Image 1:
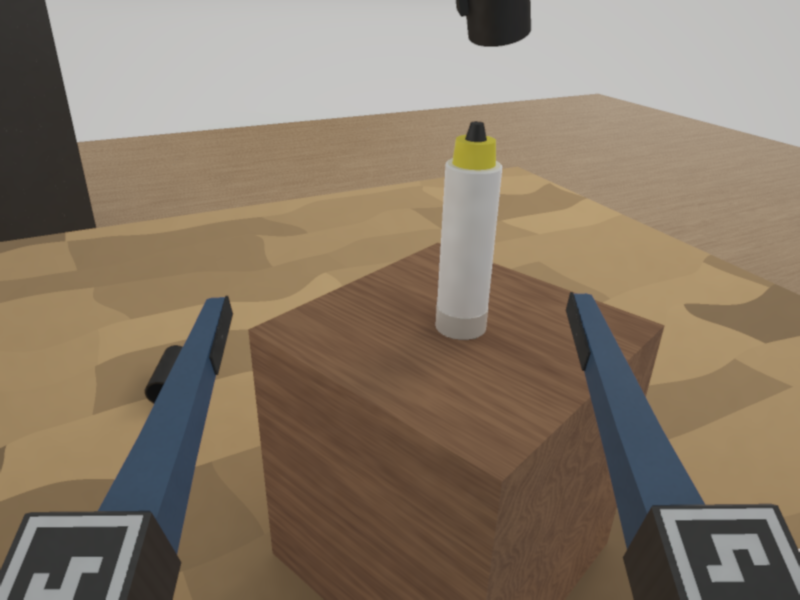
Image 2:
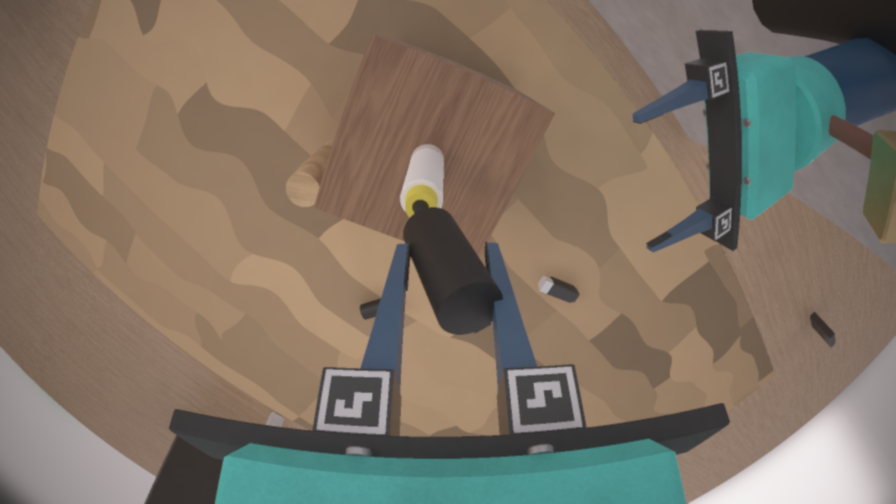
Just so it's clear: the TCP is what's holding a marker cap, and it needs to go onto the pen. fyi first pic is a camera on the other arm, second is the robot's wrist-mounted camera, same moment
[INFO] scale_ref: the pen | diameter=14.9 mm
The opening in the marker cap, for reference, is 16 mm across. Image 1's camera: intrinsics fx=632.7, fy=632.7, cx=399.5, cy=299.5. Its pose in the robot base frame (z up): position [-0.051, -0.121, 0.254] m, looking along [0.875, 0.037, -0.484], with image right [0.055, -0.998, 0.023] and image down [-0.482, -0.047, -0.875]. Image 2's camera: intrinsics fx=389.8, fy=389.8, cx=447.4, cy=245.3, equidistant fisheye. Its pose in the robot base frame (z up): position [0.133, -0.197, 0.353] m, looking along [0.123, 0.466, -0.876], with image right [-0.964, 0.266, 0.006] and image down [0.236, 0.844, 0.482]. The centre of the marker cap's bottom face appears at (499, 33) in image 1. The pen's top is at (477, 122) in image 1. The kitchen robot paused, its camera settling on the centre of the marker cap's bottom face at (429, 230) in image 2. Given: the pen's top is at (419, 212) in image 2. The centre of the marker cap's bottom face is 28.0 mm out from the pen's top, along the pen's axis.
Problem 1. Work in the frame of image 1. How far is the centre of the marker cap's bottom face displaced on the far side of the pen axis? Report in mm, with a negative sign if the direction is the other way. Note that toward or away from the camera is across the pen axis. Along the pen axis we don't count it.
-6

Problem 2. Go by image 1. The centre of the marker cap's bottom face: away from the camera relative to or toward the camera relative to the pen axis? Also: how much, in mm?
Toward, 6 mm

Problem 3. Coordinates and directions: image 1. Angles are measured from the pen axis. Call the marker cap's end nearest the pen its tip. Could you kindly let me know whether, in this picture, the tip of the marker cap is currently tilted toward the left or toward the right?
The tip is tilted toward the right.

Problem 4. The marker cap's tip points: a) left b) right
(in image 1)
b

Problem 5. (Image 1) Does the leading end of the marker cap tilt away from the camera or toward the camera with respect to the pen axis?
Away
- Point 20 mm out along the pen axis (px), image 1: (482, 58)
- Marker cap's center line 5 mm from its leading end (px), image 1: (498, 16)
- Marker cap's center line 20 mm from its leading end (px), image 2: (446, 264)
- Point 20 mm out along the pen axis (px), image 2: (416, 234)
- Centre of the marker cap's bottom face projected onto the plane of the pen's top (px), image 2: (431, 200)
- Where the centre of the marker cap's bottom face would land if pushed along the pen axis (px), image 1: (490, 128)

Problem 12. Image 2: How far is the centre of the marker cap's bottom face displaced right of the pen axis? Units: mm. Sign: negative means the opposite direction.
4

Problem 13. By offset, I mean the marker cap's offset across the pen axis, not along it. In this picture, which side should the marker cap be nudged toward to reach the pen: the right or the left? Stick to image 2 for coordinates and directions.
It should be nudged toward the left.
